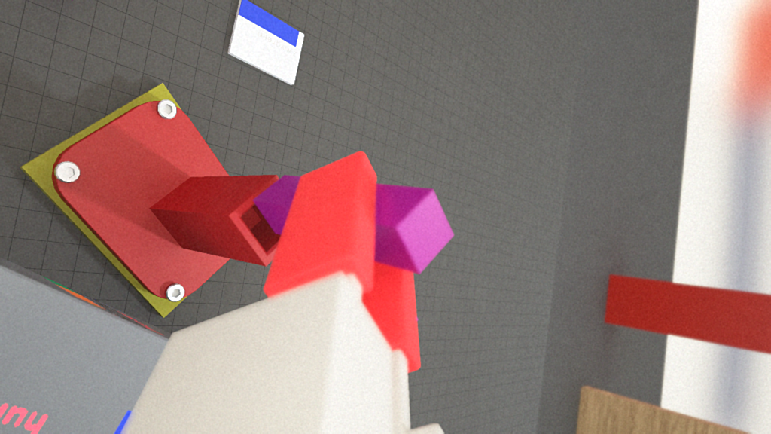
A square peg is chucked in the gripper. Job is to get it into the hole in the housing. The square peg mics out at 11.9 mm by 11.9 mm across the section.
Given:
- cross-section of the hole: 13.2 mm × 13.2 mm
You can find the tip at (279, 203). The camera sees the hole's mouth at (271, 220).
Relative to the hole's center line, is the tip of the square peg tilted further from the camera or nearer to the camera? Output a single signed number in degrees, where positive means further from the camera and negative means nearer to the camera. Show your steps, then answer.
Tip at (279, 203)
50 mm back along its center line: (397, 226)
If it were straight, that would be at (412, 210)
The difference has a component of 12.9 px nearer to the camera
At about 3.16 px/mm, that's 12.9 / 3.16 = 4.1 mm
Its rear end leans asin(4.1 / 50) = 5° that way, so its tip points further from the camera
Answer: 5
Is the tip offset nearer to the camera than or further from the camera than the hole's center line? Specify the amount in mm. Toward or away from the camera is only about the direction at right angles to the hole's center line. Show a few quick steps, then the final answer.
Tip at (279, 203), hole at (271, 220)
Gap along the axis ≈ 1.8 mm
Pushed straight in, it lands at (275, 203)
Its miss has a component of 3.2 px further from the camera
Scale that way ≈ 3.0 px/mm
Offset = 3.2 / 3.0 = 1.1 mm
Answer: Further, 1.1 mm
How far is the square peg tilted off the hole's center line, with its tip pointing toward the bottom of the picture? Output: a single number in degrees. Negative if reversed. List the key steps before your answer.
Tip at (279, 203)
50 mm back along its center line: (397, 226)
If it were straight, that would be at (412, 210)
The difference has a component of 16.7 px toward the bottom of the picture
At about 4.77 px/mm, that's 16.7 / 4.77 = 3.5 mm
Its rear end leans asin(3.5 / 50) = 4° that way, so its tip points toward the top of the picture
Answer: -4
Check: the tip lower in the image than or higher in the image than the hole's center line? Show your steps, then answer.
Tip at (279, 203), hole at (271, 220)
Gap along the axis ≈ 1.8 mm
Pushed straight in, it lands at (275, 203)
Its miss has a component of 16.9 px toward the top of the picture
Scale that way ≈ 3.49 px/mm
Offset = 16.9 / 3.49 = 4.8 mm
Answer: Higher
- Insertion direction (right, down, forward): [-0.72, -0.05, 0.69]
